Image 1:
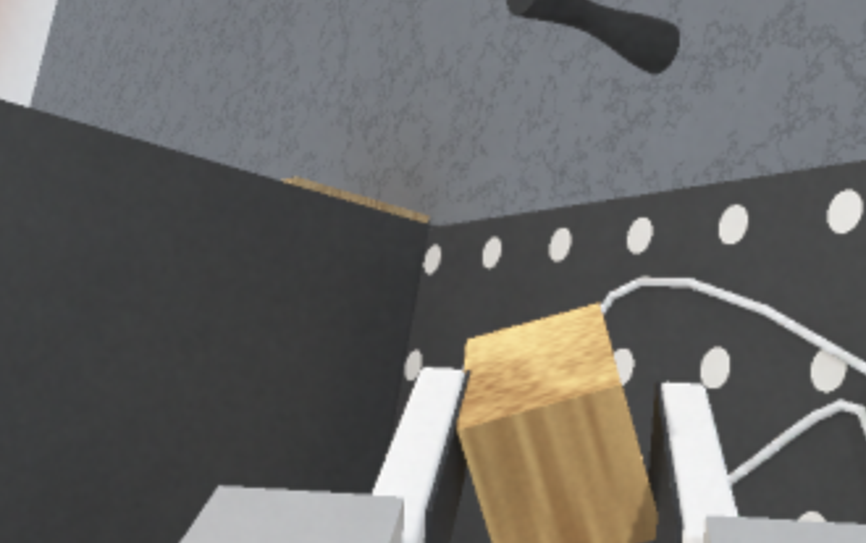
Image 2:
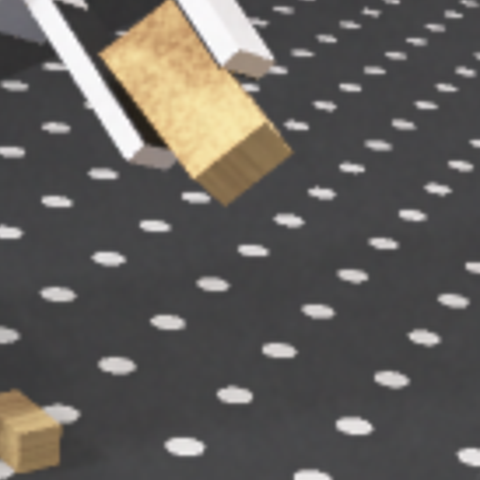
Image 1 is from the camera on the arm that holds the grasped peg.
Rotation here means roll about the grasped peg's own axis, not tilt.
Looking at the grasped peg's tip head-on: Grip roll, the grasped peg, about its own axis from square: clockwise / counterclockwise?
clockwise
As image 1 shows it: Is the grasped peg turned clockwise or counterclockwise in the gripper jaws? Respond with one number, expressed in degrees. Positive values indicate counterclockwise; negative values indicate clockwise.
18.7
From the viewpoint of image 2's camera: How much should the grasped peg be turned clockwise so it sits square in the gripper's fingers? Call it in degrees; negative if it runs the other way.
-18.7
